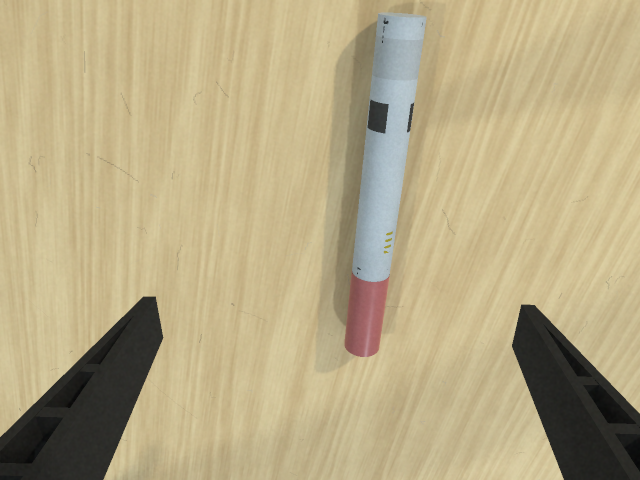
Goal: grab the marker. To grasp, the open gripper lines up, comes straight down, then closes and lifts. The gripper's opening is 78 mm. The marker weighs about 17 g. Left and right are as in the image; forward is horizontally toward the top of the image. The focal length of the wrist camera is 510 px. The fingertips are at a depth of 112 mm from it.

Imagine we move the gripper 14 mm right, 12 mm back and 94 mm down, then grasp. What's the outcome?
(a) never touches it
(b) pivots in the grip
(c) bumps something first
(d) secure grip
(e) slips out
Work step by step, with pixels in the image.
Open fingertips: [273, 198] and [472, 201]
Their height above the table: 9 mm
Way in: clear.
The fingers overlap it by 7 mm from their tips.
Width at the pads: 15 mm
Once gripped, the pads press on it about 5° from head-on.
Weight: about 17 g
Center of mass: [378, 208], 4 mm horizontally from the middle of where it's gripped
The pads can hold that.
Answer: d

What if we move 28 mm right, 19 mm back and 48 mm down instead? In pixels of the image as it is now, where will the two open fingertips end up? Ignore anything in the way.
[301, 276] and [550, 281]

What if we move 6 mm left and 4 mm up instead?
[125, 327] and [491, 336]
